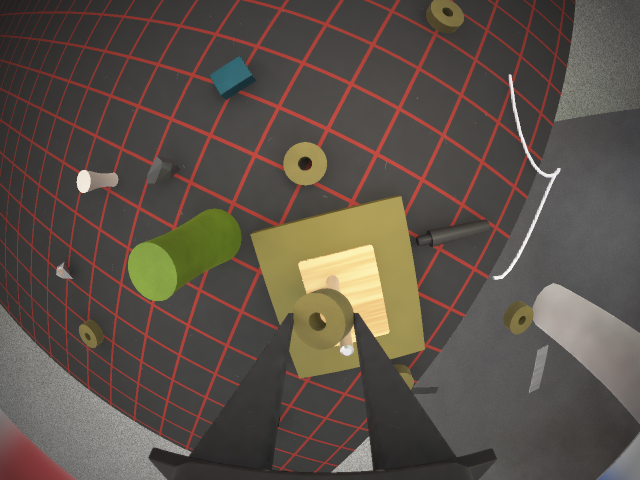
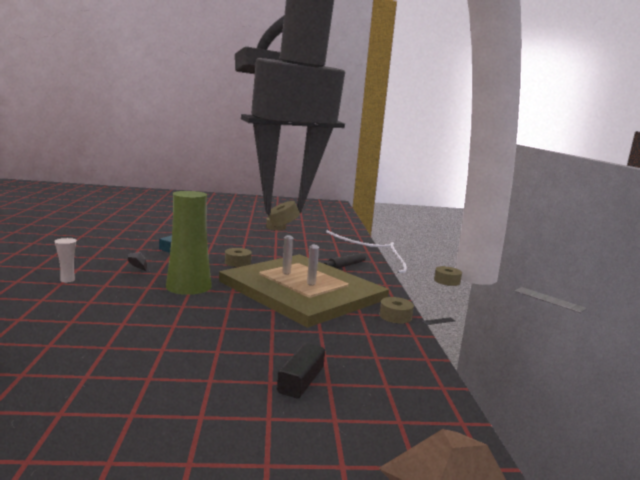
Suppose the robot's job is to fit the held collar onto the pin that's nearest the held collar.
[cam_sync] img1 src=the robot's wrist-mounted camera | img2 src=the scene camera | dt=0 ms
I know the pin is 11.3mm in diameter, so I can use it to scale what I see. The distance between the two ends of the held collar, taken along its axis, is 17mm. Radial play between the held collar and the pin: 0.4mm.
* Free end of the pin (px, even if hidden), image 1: (334, 303)
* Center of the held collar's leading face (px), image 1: (328, 315)
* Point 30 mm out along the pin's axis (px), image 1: (336, 322)
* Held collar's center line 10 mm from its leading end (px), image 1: (321, 319)
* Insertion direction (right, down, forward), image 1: [0.02, -0.21, 0.98]
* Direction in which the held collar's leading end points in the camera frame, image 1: [0.44, -0.02, 0.90]
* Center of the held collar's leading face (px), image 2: (286, 219)
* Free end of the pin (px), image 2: (288, 236)
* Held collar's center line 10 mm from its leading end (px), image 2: (282, 212)
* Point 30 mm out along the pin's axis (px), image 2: (290, 212)
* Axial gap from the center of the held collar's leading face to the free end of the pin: 21.2 mm
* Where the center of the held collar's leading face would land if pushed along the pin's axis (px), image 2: (285, 236)
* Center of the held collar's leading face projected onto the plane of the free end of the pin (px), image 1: (327, 302)
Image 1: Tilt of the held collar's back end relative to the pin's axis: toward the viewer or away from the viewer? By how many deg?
13° toward
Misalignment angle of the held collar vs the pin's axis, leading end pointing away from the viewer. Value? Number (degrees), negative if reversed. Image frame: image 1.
13
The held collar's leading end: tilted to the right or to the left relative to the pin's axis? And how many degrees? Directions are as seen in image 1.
24° right
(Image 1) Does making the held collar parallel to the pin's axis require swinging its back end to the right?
Yes
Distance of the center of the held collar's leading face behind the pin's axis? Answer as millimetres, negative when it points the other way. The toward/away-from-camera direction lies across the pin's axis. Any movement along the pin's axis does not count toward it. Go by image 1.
-1.2
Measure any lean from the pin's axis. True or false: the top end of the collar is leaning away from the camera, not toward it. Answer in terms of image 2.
False
